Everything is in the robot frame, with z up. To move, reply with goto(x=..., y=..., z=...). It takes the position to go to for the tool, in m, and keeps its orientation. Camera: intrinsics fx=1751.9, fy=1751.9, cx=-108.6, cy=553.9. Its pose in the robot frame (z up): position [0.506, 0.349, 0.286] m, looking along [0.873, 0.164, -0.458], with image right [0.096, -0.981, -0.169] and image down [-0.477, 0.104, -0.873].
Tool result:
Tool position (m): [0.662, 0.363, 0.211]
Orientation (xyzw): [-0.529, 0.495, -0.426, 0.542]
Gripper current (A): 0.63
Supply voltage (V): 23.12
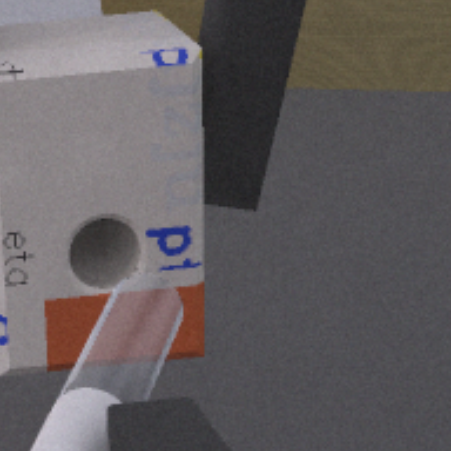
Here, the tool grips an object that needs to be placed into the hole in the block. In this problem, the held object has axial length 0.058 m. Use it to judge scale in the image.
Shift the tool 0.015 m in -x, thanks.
goto(x=0.647, y=0.363, z=0.211)

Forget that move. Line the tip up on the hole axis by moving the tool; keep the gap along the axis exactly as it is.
goto(x=0.662, y=0.365, z=0.211)
